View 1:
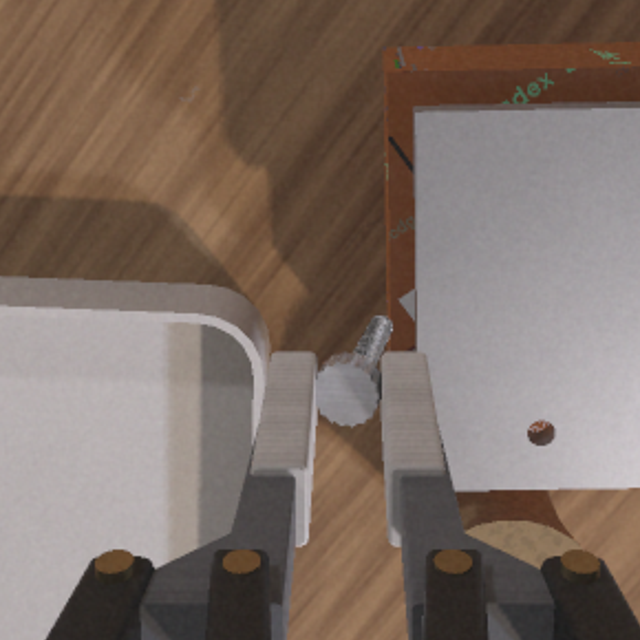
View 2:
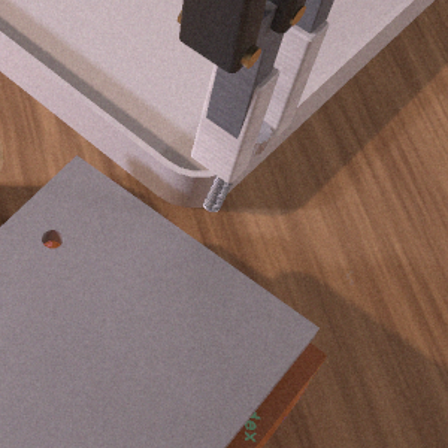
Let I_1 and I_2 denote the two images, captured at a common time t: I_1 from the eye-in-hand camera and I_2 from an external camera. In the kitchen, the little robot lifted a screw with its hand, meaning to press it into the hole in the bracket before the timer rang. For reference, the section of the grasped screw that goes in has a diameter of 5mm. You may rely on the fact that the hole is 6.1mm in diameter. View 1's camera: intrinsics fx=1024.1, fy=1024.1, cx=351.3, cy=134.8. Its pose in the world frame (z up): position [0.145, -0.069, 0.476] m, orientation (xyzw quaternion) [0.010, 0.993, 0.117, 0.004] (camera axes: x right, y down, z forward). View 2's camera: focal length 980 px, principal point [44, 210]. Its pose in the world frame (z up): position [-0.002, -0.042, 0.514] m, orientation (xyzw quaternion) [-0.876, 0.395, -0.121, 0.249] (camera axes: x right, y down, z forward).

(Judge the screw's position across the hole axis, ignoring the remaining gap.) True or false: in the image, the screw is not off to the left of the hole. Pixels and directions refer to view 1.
False

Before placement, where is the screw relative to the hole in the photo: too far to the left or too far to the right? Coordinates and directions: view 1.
It's too far to the left.

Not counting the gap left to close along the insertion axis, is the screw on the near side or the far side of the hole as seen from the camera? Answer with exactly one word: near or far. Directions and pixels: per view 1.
near

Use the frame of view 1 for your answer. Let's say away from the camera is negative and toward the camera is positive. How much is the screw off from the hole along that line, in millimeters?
+35.1 mm

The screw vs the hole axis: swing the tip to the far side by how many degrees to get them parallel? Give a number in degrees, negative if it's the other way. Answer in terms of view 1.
-4

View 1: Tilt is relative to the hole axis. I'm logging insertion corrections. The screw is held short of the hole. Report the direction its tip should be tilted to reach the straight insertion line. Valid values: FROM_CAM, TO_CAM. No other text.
TO_CAM

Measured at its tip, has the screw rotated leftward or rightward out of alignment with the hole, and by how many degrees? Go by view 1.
Rightward, 12°
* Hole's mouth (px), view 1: [541, 433]
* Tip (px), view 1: [381, 326]
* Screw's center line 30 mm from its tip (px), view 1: [347, 390]
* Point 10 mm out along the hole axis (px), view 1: [549, 458]
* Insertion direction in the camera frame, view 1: [0.01, -0.23, 0.97]
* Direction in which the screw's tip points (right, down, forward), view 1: [0.23, -0.20, 0.95]
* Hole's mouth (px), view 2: [52, 239]
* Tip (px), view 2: [211, 206]
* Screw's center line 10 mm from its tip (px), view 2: [222, 182]
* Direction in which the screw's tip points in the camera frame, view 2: [-0.18, 0.64, 0.74]
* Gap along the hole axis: 7.3 mm
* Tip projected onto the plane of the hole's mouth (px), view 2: [207, 219]
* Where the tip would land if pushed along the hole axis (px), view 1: [380, 311]

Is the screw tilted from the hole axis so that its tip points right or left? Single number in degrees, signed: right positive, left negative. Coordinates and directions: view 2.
-8

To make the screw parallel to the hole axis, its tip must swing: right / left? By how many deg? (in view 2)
Right, 8°
